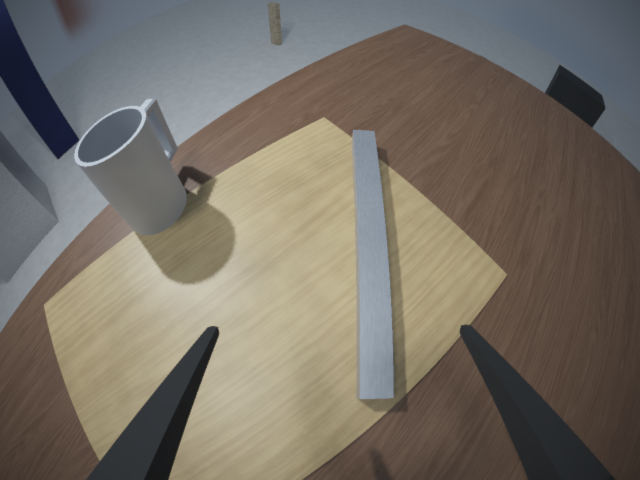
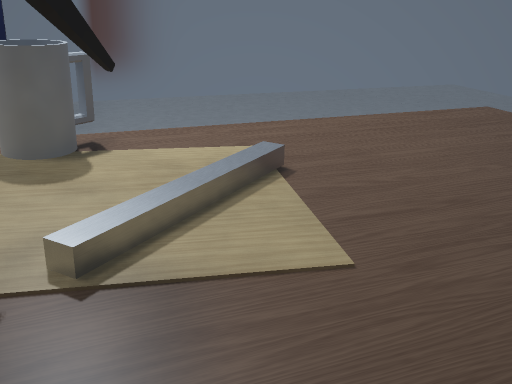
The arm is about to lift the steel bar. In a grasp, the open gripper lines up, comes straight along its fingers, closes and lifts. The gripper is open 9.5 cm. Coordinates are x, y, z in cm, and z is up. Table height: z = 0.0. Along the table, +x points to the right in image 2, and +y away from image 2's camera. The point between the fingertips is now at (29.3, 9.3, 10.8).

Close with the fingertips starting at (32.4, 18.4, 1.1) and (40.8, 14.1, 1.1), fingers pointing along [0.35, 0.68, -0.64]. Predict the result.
It's held firmly, and lifts cleanly.
